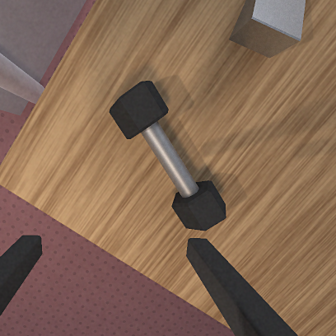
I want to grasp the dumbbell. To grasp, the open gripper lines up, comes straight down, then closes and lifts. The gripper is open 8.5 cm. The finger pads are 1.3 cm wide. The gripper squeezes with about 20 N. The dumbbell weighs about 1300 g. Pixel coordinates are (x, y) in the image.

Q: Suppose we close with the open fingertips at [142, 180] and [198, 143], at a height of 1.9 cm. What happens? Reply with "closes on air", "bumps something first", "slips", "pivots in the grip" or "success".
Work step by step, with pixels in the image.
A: Way in: clear.
The fingers overlap it by 2.0 cm from their tips.
Width at the pads: 2.3 cm
Once gripped, the pads press on it head-on.
Weight: about 1300 g
Center of mass: [170, 160], 0.4 cm horizontally from the middle of where it's gripped
The pads can hold that.
Answer: success
